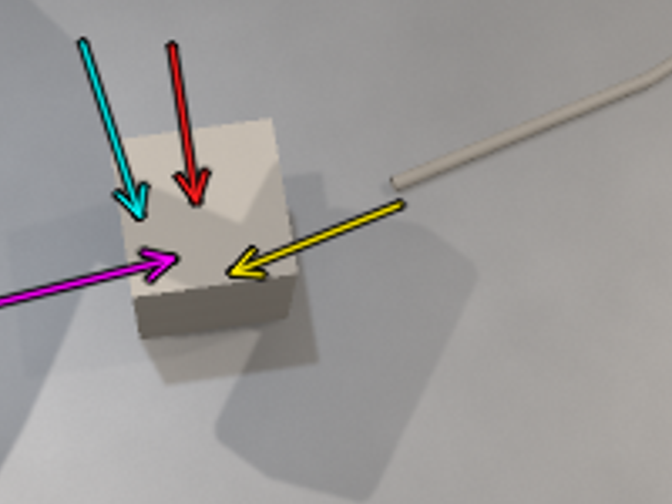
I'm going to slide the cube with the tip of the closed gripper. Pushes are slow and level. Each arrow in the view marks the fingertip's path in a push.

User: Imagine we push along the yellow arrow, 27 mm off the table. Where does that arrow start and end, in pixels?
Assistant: From [400, 204] to [232, 272]

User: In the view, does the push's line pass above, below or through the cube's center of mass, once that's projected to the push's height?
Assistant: Below it

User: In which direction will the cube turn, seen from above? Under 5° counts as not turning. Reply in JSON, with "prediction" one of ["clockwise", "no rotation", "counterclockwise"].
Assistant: {"prediction": "clockwise"}
